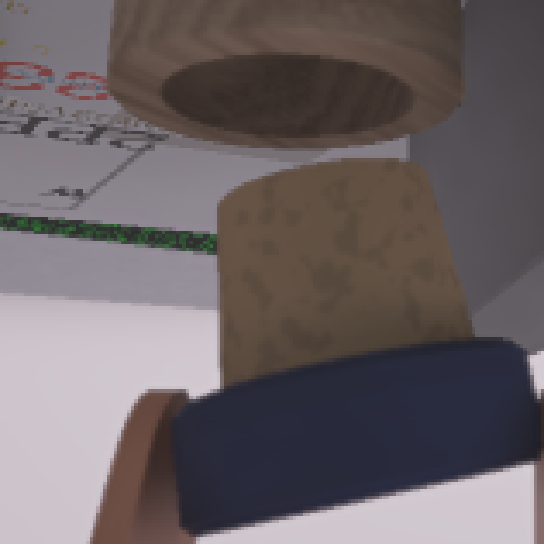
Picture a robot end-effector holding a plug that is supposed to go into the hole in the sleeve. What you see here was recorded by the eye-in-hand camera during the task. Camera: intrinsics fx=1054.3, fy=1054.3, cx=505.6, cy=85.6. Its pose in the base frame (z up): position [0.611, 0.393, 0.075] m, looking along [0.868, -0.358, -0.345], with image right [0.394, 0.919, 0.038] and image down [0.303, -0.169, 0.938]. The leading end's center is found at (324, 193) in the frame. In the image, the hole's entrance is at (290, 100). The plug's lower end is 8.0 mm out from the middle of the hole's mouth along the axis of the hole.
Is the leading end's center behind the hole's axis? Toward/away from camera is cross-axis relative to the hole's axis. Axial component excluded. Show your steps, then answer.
Leading end at (324, 193), hole at (290, 100)
Gap along the axis ≈ 8.0 mm
Pushed straight in, it lands at (326, 113)
Its miss has a component of 12.4 px away from the viewer
Scale that way ≈ 3.45 px/mm
Offset = 12.4 / 3.45 = 3.6 mm
Answer: Yes

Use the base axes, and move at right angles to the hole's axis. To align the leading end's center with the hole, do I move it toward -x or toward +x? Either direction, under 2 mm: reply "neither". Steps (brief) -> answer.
Move to the right ≈ -3.4 mm, along [0.55, 0.83, 0.00]
Move away from the viewer ≈ -3.6 mm, along [0.83, -0.55, 0.00]
x: -3.4 × 0.55 + -3.6 × 0.83 = -4.9 mm
Answer: -x

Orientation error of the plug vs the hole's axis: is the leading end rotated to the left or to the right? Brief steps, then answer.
Leading end at (324, 193)
20 mm back along its center line: (358, 411)
If it were straight, that would be at (320, 416)
The difference has a component of 37.8 px to the right
At about 11.55 px/mm, that's 37.8 / 11.55 = 3.3 mm
Its rear end leans asin(3.3 / 20) = 9° that way, so its leading end points to the left
Answer: Left

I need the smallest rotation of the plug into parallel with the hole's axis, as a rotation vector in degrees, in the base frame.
[9, -4, 0]

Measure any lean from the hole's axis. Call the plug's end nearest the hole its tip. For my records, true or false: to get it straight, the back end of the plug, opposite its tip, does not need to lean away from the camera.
False

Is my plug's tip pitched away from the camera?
Yes.

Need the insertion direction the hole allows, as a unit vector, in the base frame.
[0.00, 0.00, -1.00]
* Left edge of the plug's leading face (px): (217, 209)
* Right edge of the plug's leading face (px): (427, 178)
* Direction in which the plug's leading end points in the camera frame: [-0.20, -0.92, 0.34]
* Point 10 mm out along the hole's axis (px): (286, 205)
